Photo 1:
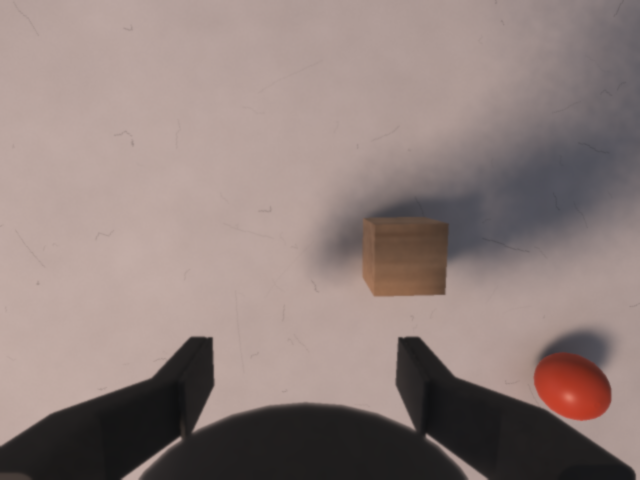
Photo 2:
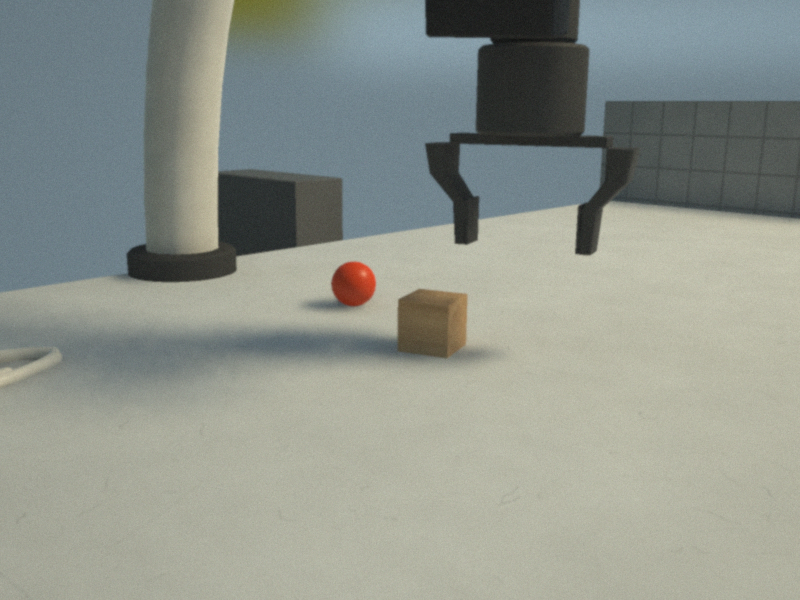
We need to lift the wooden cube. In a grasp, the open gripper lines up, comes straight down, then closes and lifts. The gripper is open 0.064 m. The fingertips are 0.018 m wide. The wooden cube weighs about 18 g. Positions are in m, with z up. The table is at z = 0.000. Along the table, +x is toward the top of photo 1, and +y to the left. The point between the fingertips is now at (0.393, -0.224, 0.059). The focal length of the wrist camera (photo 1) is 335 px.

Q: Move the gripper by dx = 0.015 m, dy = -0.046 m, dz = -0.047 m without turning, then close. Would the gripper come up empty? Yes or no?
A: No

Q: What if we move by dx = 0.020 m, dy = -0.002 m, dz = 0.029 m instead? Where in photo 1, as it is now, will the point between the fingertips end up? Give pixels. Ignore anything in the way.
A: (313, 345)

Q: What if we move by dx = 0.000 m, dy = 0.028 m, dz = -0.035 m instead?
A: (243, 322)

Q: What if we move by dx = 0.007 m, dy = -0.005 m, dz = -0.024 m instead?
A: (317, 314)
